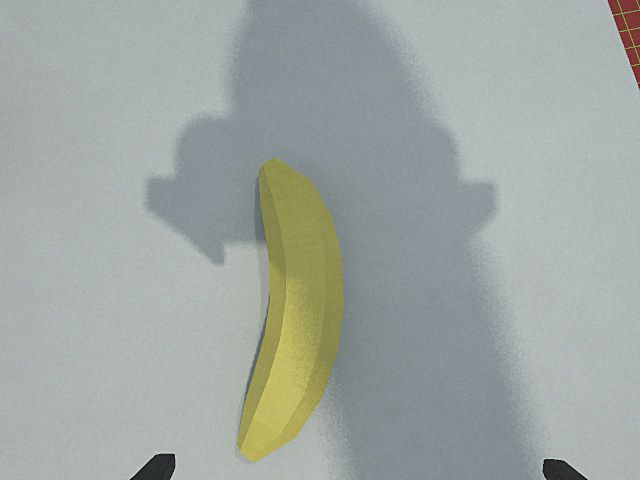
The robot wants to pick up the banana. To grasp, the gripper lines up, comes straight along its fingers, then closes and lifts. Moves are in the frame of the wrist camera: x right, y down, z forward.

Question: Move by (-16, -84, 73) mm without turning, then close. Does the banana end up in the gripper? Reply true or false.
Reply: false
